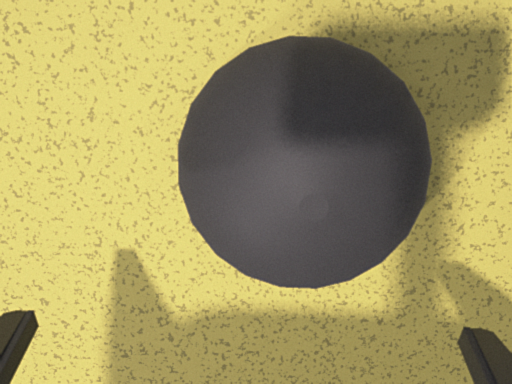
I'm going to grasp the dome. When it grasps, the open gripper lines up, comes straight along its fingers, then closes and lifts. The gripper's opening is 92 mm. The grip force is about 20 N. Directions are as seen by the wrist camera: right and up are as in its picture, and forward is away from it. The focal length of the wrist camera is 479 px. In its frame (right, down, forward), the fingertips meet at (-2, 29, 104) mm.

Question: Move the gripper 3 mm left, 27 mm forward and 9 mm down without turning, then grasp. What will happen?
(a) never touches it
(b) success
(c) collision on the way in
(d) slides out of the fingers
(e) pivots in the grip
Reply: a

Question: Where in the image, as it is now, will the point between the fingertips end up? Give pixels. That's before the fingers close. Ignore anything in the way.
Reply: (239, 329)

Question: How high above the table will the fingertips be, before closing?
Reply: 22 mm
